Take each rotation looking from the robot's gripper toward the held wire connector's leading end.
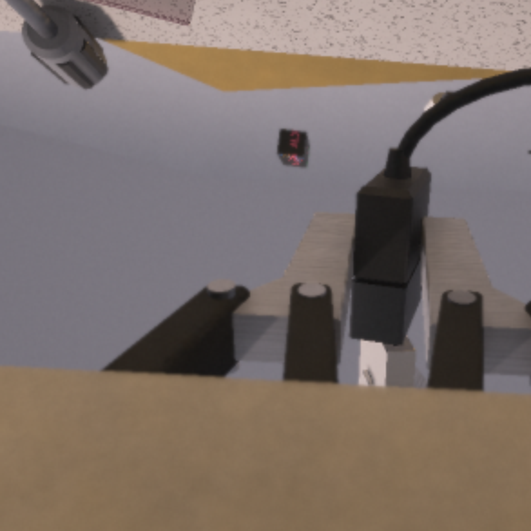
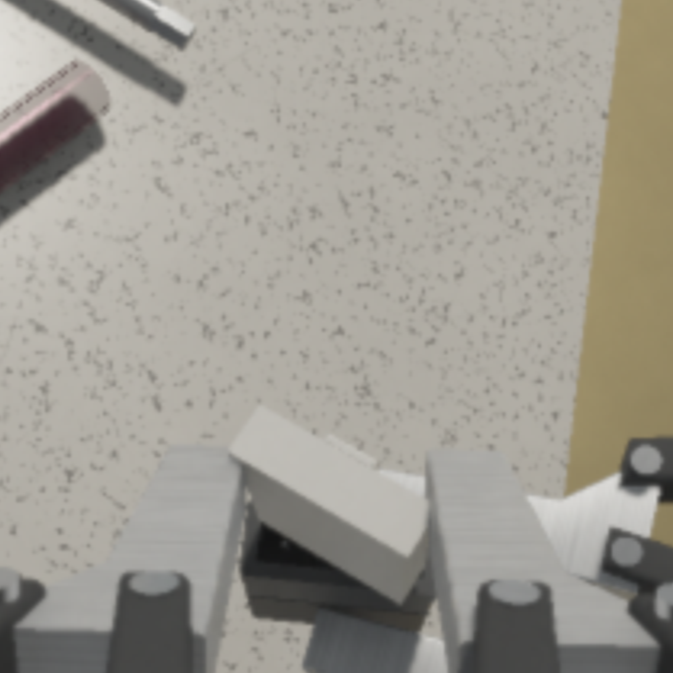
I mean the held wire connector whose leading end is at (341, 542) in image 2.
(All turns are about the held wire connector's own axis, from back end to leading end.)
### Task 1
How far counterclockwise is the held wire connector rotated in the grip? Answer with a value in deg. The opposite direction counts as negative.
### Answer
-30.8
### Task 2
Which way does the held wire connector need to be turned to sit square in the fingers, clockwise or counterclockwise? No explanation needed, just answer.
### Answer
Counterclockwise
